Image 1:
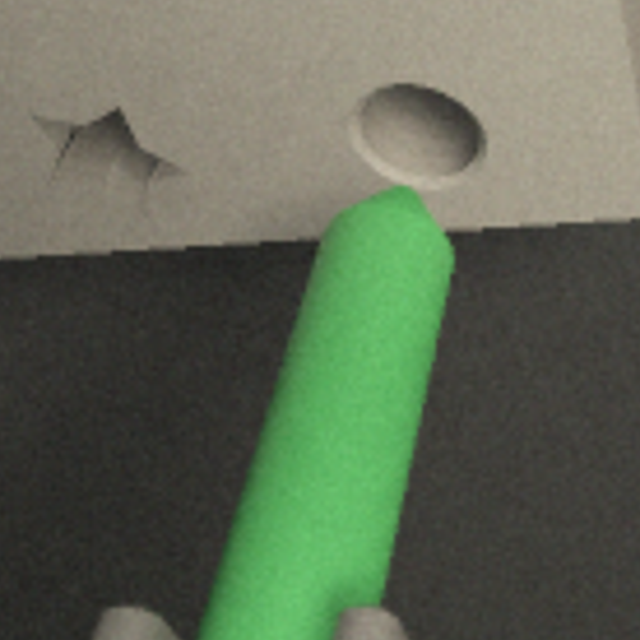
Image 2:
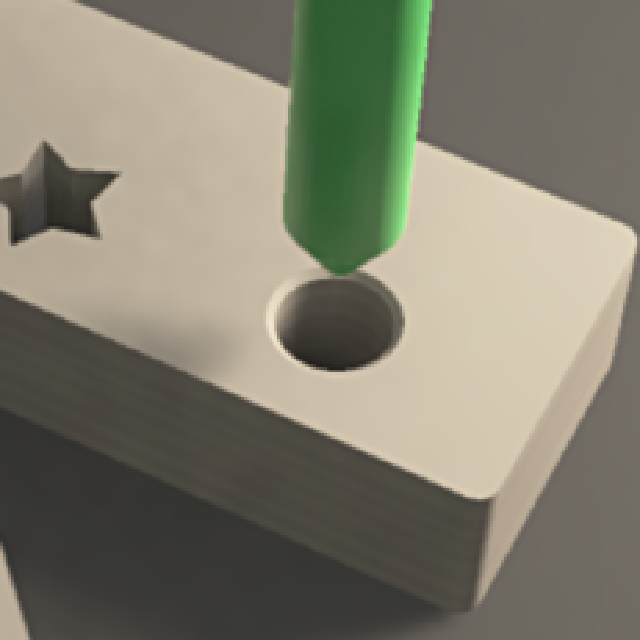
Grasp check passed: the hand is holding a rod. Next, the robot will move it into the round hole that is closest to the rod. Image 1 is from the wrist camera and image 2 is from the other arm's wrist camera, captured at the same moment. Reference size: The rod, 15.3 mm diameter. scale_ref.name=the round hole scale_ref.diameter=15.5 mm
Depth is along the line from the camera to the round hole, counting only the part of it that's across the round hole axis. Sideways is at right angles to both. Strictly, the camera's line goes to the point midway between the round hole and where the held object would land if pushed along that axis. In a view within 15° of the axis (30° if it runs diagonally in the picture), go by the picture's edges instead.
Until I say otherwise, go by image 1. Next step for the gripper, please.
It's lined up and straight, so guide it straight in.
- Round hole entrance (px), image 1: (418, 138)
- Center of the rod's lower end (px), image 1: (402, 197)
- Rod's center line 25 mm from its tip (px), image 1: (362, 352)
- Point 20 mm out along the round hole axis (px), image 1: (389, 249)
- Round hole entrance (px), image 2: (335, 318)
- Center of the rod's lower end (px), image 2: (340, 262)
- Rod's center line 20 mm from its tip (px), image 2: (349, 155)
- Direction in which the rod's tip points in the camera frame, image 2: [-0.09, 0.71, 0.70]
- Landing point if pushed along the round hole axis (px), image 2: (334, 318)
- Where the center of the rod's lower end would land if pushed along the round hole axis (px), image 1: (418, 138)
